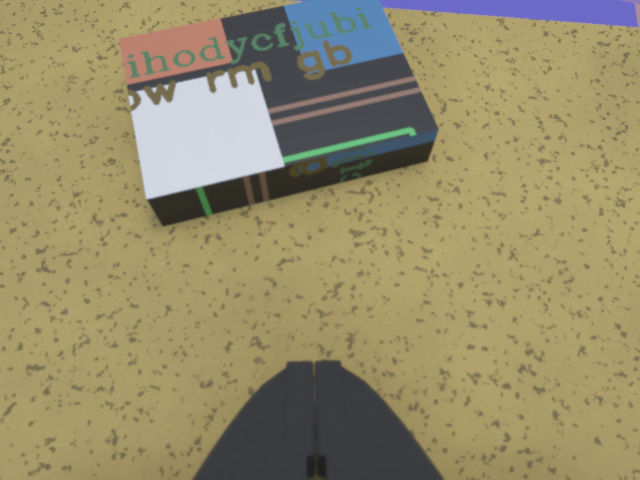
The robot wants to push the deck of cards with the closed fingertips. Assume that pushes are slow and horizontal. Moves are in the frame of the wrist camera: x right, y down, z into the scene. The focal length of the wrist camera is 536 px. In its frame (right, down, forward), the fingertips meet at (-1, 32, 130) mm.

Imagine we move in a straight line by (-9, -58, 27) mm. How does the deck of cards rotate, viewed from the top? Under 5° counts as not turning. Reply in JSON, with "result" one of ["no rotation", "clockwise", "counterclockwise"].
{"result": "no rotation"}

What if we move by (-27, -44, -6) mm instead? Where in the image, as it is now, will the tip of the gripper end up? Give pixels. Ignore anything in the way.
(198, 189)

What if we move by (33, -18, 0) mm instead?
(449, 295)

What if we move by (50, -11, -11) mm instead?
(535, 335)
